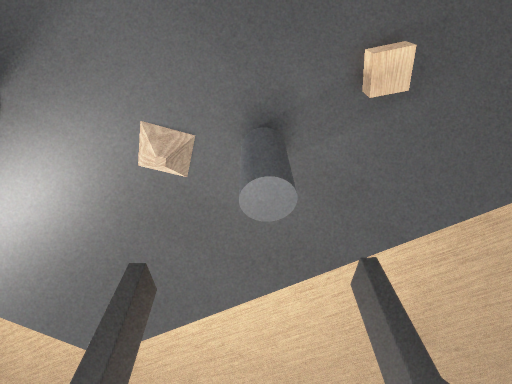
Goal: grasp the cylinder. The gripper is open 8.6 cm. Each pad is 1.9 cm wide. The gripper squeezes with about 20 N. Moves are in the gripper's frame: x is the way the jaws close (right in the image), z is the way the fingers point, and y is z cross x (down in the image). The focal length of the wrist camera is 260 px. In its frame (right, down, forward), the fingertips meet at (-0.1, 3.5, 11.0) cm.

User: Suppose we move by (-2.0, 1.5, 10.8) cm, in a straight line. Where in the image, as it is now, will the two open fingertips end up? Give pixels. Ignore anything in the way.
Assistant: (171, 169) and (280, 167)

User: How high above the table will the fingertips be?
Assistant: 3.3 cm

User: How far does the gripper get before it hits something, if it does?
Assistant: About 7.3 cm

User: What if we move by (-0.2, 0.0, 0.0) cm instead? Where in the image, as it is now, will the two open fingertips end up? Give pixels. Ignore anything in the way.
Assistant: (147, 277) and (350, 272)

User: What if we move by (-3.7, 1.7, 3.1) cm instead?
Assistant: (108, 247) and (263, 243)

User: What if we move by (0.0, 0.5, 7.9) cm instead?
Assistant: (188, 179) and (315, 176)

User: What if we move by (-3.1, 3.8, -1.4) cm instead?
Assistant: (97, 353) and (281, 347)
